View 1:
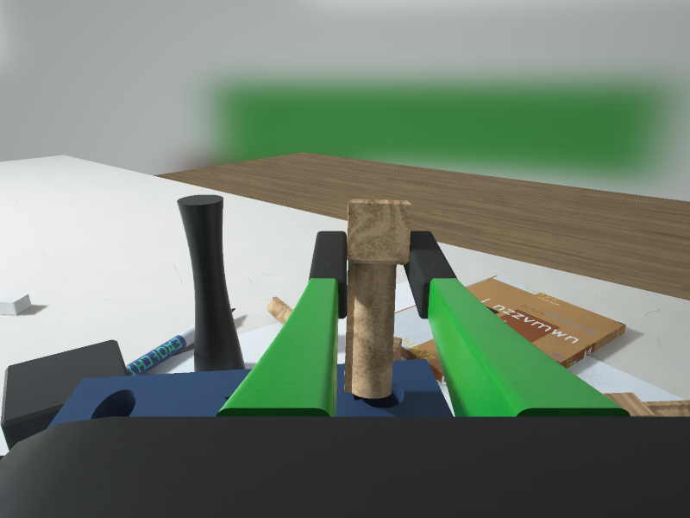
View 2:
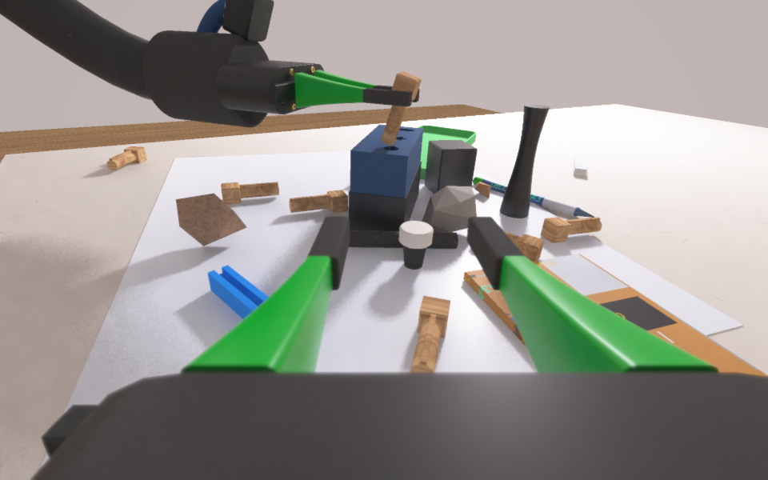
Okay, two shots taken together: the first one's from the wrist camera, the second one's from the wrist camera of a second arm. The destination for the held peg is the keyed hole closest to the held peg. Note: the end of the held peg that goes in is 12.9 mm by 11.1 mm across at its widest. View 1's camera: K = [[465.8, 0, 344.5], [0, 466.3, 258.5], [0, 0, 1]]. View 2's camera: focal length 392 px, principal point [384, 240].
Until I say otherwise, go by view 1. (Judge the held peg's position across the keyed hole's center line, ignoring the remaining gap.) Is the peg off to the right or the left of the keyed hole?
It's off to the left.

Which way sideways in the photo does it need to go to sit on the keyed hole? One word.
right

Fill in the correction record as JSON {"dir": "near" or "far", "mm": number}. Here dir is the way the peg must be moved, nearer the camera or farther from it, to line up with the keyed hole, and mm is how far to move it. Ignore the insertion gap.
{"dir": "far", "mm": 4.2}

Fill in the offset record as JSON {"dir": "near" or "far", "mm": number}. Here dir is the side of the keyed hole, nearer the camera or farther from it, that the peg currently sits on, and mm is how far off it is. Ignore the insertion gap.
{"dir": "near", "mm": 4.2}

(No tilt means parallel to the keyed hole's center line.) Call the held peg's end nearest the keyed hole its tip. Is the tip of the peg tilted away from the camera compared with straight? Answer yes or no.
no

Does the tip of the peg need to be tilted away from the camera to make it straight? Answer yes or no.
yes

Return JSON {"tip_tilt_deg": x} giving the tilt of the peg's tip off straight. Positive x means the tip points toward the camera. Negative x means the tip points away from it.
{"tip_tilt_deg": 16}

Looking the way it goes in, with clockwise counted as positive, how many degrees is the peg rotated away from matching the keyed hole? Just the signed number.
+6

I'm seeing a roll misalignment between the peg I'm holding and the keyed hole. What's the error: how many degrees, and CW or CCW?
6° CW

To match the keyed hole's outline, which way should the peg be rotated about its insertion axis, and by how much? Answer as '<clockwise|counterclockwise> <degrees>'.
counterclockwise 6
